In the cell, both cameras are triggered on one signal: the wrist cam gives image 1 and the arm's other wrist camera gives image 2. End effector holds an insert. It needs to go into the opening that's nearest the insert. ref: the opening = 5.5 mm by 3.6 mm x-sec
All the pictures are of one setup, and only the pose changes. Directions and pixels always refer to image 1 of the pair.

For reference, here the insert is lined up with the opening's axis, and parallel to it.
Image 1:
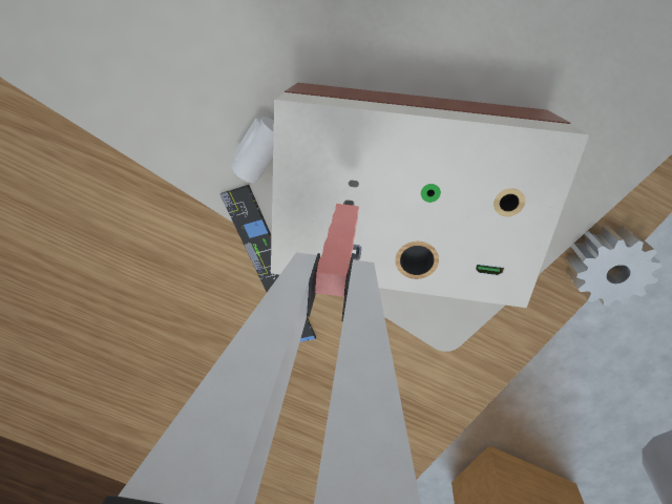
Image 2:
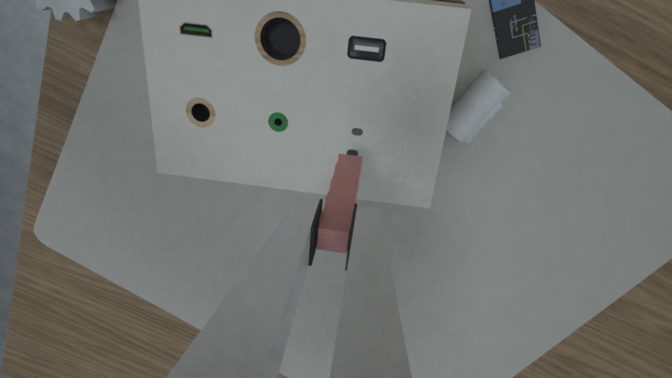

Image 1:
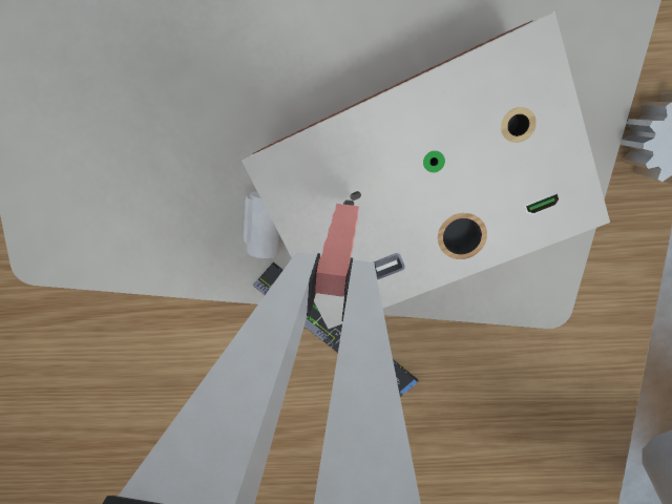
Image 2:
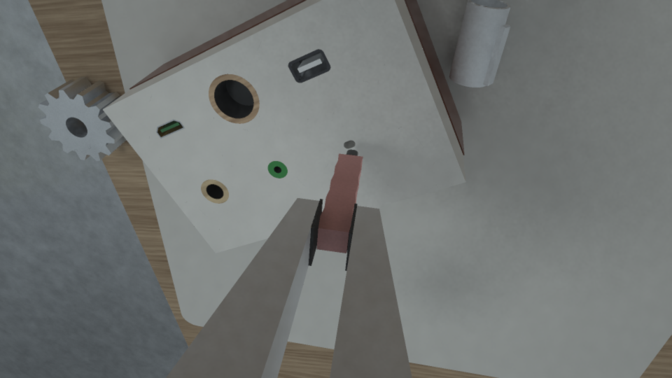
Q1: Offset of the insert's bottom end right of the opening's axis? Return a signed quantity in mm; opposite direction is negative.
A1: -3
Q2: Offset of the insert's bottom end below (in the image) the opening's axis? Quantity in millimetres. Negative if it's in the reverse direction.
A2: 1
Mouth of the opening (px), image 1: (355, 195)
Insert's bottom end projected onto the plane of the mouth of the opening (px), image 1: (349, 198)
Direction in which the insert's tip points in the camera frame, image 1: [0.11, -0.46, 0.88]
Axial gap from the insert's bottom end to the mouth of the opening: 9 mm
